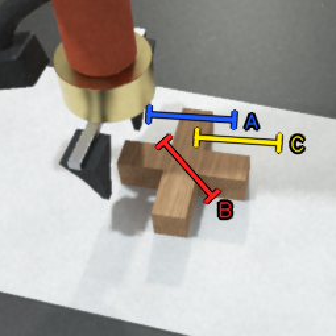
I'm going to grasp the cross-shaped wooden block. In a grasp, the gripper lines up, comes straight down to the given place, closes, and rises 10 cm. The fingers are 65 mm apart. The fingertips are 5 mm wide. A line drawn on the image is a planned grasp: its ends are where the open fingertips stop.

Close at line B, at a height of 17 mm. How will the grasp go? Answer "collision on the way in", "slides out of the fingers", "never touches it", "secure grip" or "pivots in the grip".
secure grip
